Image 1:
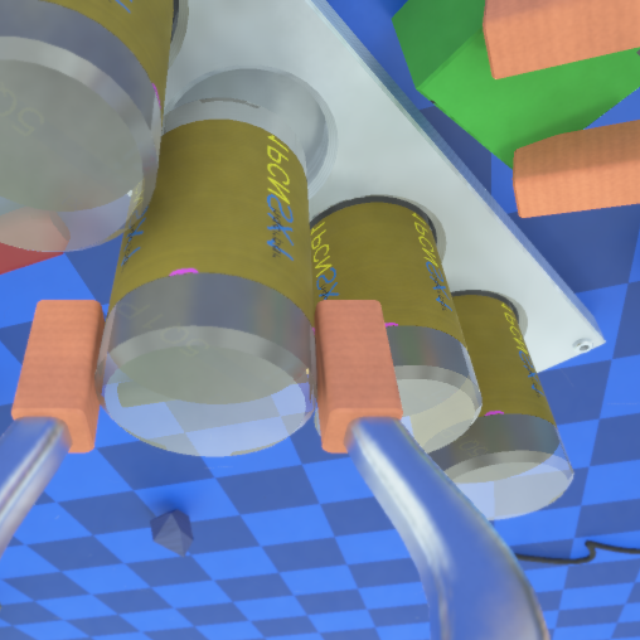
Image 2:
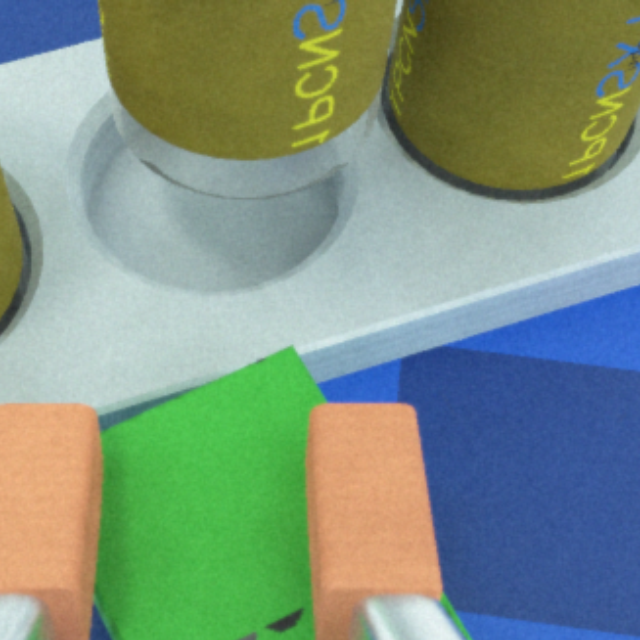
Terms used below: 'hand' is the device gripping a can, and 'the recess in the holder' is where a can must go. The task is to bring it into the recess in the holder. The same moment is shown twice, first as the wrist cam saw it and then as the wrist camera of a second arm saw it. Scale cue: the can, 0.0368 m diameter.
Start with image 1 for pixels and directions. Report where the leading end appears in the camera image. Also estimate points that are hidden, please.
(222, 167)

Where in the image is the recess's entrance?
(245, 151)

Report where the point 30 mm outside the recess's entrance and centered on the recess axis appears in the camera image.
(249, 237)

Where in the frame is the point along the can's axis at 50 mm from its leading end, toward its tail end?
(209, 343)

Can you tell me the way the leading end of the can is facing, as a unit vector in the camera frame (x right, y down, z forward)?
[0.05, -0.78, 0.62]

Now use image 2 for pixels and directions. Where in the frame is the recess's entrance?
(212, 169)

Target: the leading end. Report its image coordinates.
(244, 104)

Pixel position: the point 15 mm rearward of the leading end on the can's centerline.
(246, 17)

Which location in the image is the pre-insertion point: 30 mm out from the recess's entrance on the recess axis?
(208, 11)

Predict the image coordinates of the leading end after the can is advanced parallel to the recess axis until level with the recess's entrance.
(243, 149)

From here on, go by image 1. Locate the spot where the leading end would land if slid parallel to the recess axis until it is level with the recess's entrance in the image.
(222, 142)

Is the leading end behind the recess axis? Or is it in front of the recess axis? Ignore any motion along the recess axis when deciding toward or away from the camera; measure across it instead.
in front

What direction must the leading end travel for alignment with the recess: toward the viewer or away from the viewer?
away

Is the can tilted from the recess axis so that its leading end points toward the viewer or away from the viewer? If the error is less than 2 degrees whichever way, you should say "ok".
ok

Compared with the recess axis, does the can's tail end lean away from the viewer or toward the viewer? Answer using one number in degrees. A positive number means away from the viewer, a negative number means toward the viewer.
1

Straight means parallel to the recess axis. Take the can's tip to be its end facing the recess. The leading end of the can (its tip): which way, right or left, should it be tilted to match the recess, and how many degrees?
Left, 3°

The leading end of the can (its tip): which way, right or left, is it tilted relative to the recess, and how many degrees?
Right, 3°

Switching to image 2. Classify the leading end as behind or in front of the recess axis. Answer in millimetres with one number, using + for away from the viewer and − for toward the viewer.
3.7

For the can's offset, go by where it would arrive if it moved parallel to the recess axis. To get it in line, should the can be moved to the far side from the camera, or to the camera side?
To the camera side, 3.7 mm.

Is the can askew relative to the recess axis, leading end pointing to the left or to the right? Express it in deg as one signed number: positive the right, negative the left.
0

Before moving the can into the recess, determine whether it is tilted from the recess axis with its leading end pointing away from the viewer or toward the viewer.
toward

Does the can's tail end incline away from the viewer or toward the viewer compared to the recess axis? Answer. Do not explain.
away
